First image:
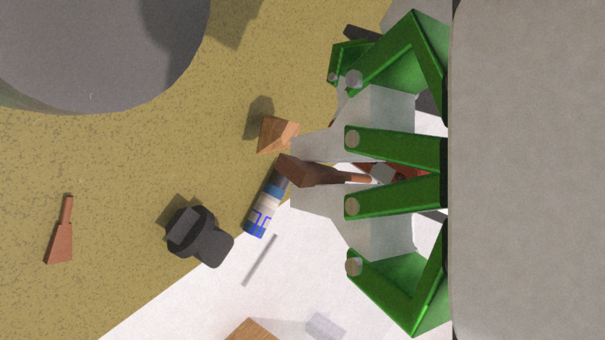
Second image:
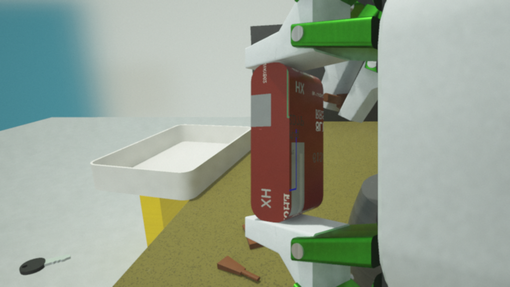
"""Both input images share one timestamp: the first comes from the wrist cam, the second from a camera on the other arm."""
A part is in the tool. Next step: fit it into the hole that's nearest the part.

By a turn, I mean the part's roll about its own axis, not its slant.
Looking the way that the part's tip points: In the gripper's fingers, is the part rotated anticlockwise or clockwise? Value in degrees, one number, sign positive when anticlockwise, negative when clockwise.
-27
